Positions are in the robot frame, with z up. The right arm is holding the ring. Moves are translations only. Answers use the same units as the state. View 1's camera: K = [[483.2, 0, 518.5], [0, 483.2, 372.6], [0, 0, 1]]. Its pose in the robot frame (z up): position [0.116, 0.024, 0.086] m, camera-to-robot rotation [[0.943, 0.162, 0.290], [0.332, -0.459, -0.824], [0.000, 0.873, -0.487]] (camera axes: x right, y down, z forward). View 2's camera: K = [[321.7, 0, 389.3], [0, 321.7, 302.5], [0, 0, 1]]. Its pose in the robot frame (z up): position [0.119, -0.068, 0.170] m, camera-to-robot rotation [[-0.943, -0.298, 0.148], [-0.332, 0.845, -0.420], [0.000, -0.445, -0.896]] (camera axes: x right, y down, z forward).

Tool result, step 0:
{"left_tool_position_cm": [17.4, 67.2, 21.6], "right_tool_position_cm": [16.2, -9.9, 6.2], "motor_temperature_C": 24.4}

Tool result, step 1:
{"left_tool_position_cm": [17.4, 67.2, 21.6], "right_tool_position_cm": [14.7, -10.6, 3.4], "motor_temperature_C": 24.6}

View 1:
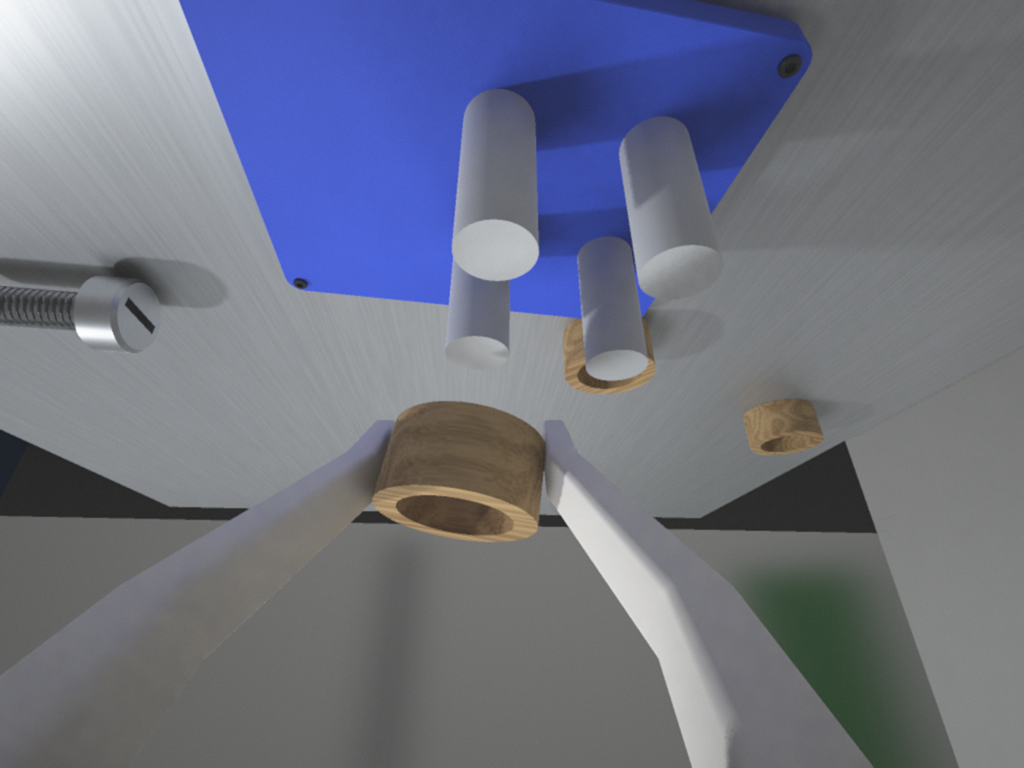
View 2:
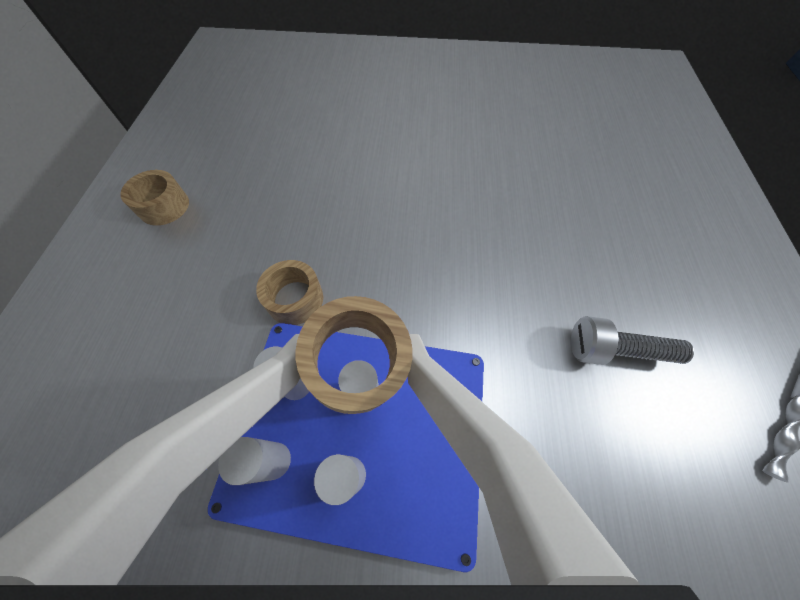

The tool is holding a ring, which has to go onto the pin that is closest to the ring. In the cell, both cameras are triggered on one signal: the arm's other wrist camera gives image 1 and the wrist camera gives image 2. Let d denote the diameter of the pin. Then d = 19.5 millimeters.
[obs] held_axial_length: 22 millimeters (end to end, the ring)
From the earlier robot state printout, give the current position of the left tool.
[17.4, 67.2, 21.6]
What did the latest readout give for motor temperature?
24.6 C
